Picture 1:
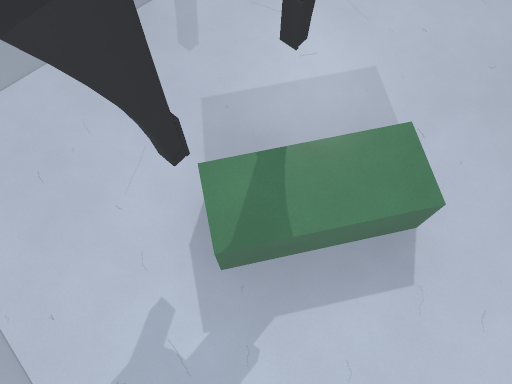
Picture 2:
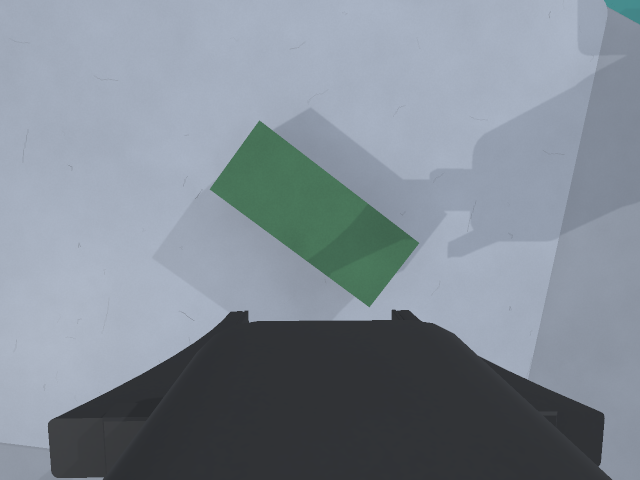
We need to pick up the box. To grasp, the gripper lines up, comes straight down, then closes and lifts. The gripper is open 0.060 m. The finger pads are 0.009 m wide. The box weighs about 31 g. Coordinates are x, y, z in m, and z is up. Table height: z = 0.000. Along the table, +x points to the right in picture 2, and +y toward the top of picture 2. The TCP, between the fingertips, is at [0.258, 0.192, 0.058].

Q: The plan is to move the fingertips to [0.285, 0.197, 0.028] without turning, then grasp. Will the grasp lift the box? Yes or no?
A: No

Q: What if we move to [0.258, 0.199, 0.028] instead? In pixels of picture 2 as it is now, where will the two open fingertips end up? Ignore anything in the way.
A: [258, 287] and [378, 286]

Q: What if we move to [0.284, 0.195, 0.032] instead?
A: [310, 297] and [432, 297]

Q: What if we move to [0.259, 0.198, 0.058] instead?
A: [249, 306] and [392, 305]
